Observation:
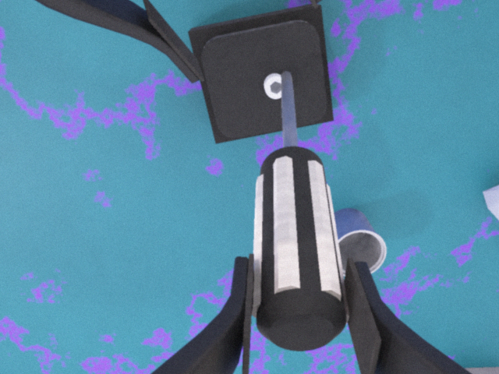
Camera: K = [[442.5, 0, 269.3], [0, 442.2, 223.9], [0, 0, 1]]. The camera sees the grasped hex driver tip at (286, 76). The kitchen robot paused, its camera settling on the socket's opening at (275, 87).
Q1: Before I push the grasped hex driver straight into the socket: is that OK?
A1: Not yet. Tilt the grasped hex driver's back end 4° right and 15° up in the image, pivoting on its leading end. Roll it 3° clockwise, as seen from its back end. Move the grasped hex driver 4.6 mm left and 5.7 mm down in the image. Then slide it straight in.
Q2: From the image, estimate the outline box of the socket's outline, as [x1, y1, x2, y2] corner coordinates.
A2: [270, 81, 281, 93]
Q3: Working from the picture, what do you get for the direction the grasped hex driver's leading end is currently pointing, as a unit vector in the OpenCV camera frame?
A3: [0.00, -0.69, 0.73]
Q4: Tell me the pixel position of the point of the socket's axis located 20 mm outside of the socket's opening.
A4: (279, 97)
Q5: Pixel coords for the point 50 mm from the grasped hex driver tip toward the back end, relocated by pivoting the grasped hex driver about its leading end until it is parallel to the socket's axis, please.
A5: (300, 101)
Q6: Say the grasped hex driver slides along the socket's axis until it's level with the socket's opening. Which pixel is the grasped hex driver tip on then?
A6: (285, 75)
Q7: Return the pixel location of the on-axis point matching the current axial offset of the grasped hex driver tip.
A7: (276, 88)
